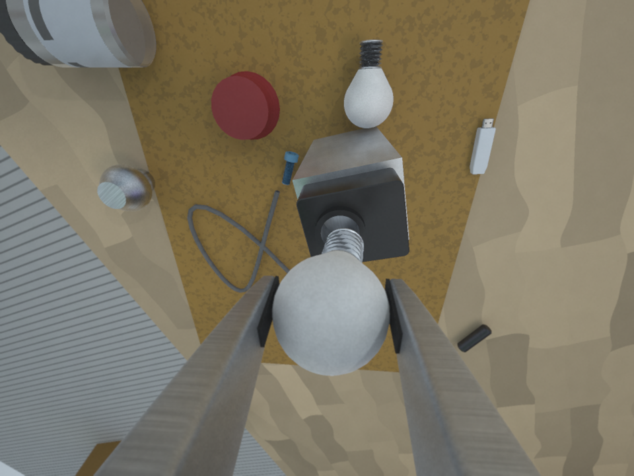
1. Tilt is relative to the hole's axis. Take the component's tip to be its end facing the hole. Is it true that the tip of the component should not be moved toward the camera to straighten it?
Yes
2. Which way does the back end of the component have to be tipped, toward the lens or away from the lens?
Toward the lens
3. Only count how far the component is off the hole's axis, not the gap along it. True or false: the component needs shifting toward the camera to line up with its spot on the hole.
True
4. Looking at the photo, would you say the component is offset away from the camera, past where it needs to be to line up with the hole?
Yes
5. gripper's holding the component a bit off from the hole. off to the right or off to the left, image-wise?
to the right
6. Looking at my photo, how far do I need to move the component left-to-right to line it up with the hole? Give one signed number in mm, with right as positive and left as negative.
-2 mm
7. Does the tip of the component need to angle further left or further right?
Further left
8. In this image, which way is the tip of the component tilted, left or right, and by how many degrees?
Right, 7 degrees
